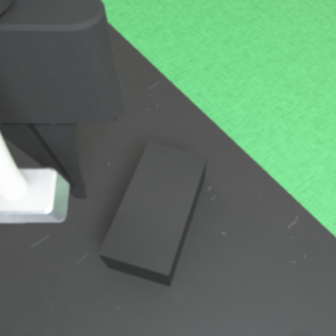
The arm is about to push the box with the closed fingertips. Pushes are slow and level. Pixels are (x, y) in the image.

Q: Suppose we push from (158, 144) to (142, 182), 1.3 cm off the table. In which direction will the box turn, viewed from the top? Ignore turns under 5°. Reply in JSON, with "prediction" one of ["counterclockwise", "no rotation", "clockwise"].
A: {"prediction": "counterclockwise"}

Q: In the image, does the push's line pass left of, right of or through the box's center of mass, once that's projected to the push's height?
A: Left of it

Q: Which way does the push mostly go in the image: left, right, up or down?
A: down
